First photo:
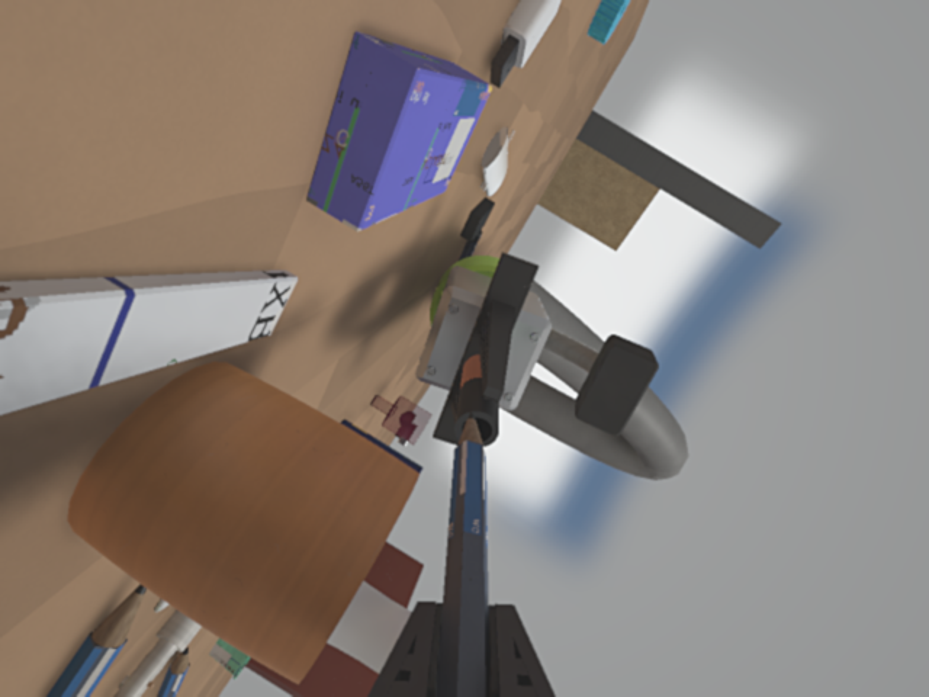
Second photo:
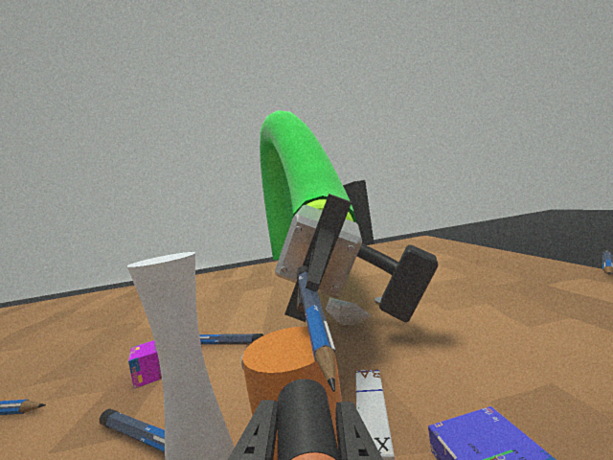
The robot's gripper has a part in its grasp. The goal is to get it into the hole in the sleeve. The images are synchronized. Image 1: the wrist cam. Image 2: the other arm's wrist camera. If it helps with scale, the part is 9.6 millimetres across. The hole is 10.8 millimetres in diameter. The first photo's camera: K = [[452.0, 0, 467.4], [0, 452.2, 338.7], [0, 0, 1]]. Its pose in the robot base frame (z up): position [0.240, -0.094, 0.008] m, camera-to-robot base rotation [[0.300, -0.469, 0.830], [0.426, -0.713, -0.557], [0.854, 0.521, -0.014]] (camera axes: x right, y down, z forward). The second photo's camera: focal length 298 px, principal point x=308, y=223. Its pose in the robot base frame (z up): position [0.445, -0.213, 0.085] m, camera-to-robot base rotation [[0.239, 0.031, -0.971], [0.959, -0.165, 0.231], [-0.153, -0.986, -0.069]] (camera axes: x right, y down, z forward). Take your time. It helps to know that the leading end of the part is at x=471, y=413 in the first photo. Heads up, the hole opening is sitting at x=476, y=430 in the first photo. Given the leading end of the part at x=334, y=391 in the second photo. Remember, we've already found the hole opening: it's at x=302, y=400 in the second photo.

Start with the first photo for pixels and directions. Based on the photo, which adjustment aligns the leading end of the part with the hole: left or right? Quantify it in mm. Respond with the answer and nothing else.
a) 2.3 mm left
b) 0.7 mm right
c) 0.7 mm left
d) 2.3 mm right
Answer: d

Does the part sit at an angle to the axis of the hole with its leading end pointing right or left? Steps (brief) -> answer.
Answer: Leading end at x=471, y=413
50 mm back along its center line: x=467, y=554
If it were straight, that would be at x=458, y=547
The difference has a component of 9.9 px right
At about 4.59 px/mm, that's 9.9 / 4.59 = 2.2 mm
Its tail end leans asin(2.2 / 50) = 3° that way, so its leading end points left
Answer: left

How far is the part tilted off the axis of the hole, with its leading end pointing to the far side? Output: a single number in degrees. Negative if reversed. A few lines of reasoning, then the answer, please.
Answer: If it were straight, the part would be seen about 35° from end-on
It's seen about 38° from end-on
Its tail end leans 38 - 35 = 3° to the far side, so its leading end points to the near side
Answer: -3

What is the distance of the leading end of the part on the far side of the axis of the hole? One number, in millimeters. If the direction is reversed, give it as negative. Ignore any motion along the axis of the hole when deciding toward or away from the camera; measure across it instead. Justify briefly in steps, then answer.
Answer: The first photo: leading end at x=471, y=413, hole at x=476, y=430
The second photo: leading end at x=334, y=391, hole at x=302, y=400
Let g be the gap along the axis, d the offset away from the first photo's camera, and s the offset to the right in the first photo
s ≈ -2.3 mm
In the first photo it looks -5.0 mm out along the axis: 0.6 g + 0.8 d + 0.01 s = -5.0
In the second photo it looks 11.2 mm across the axis (right is positive): -0.93 d + 0.36 s = 11.2
Solving: g = 8.9 mm, d = -12.9 mm
Answer: -12.9

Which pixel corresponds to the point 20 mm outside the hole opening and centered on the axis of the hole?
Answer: x=473, y=470

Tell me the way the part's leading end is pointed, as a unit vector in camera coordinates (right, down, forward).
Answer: [0.02, -0.47, 0.88]

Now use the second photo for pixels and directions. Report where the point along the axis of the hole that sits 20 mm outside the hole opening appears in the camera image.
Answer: x=298, y=357

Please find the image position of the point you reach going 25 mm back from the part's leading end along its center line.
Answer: x=321, y=343

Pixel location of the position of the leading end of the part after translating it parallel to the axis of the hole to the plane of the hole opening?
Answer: x=339, y=412

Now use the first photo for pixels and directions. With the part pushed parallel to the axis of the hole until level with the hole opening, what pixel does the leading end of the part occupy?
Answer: x=472, y=398

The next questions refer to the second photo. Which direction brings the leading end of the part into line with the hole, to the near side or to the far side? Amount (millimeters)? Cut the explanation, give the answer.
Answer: 7.5 mm to the near side

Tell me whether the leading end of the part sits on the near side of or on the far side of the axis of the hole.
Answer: far side
